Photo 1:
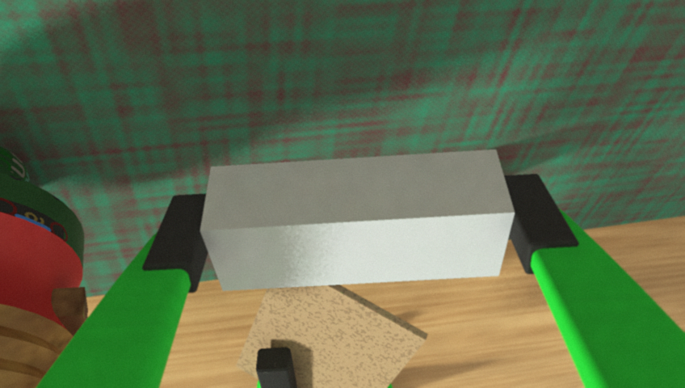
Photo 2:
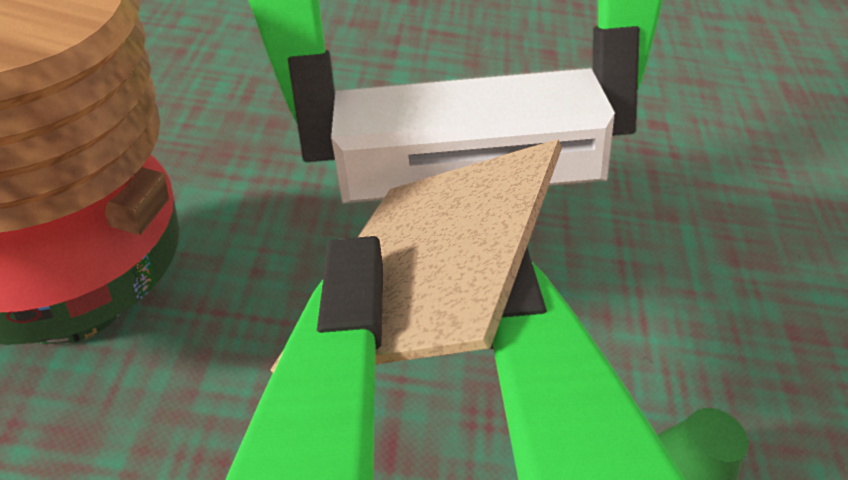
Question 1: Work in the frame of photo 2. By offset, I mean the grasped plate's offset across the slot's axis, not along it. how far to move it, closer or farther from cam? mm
farther, 3.4 mm
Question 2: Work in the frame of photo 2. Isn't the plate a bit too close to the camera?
Yes
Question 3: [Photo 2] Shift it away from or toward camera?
Away
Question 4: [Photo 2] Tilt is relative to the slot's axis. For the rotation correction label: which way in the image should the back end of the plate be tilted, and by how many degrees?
Right, 21°
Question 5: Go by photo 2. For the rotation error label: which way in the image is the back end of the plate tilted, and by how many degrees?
Left, 21°
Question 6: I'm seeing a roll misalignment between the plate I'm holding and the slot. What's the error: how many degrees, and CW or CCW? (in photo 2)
25° CCW
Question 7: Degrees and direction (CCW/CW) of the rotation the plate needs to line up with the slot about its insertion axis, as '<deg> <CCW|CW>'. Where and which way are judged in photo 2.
25 CW
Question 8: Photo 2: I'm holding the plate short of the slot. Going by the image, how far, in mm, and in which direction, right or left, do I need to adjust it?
7.1 mm, right
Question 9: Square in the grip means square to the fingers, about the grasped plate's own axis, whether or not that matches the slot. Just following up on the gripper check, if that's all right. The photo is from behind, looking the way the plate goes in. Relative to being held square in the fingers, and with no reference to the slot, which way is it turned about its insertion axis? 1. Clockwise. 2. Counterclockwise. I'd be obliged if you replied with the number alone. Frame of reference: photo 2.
2
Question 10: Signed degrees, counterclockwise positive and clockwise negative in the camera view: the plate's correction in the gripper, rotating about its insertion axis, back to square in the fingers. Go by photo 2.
-24°
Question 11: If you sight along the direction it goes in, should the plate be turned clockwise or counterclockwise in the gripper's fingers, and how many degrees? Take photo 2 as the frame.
Clockwise, 24 degrees
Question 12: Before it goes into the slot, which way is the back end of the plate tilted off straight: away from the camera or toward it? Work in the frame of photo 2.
The back end is tilted 6° toward the camera.
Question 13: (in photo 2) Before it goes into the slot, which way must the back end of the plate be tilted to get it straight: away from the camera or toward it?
The back end must be tilted 6° away from the camera.
